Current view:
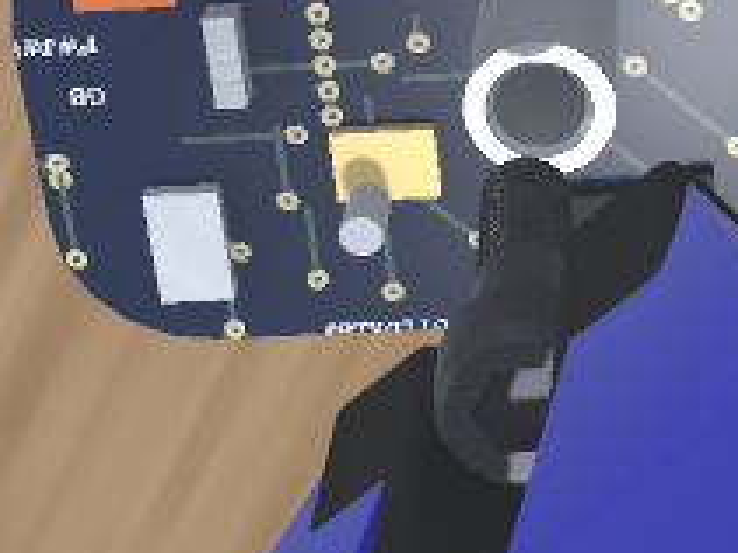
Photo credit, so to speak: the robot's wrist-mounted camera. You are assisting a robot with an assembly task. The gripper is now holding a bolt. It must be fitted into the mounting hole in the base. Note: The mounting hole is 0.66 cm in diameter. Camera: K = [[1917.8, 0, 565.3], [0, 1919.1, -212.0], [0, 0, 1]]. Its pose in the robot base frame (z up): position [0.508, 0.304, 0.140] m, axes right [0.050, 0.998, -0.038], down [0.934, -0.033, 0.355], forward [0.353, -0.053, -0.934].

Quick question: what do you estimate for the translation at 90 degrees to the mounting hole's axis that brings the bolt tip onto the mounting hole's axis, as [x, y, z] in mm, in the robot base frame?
[0.6, 0.2, 0.0]
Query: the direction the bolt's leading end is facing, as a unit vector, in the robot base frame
[0.13, -0.06, -0.99]
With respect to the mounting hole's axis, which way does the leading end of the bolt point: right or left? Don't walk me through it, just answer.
left
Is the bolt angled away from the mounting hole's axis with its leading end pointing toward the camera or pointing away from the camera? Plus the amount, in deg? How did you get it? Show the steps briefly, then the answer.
Leading end at (526, 196)
20 mm back along its center line: (523, 360)
If it were straight, that would be at (505, 401)
The difference has a component of 40.6 px toward the camera
At about 15.28 px/mm, that's 40.6 / 15.28 = 2.7 mm
Its tail end leans asin(2.7 / 20) = 8° that way, so its leading end points away from the camera
Answer: away, 8°
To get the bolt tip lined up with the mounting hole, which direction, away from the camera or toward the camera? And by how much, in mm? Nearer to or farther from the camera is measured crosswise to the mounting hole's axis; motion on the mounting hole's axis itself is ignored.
away, 0.5 mm
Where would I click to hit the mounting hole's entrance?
(539, 109)
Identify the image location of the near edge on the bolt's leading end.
(530, 154)
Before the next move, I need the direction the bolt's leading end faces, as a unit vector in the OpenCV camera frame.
[-0.01, -0.23, 0.97]
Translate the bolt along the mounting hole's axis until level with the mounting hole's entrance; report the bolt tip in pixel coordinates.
(536, 102)
